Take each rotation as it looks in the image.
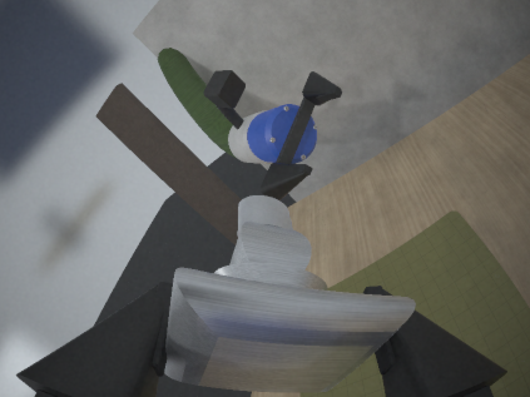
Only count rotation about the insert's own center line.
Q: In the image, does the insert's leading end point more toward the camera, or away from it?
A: Away

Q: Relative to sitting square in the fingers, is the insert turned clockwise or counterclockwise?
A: Clockwise

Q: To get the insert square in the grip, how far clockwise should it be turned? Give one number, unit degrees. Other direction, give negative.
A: -13
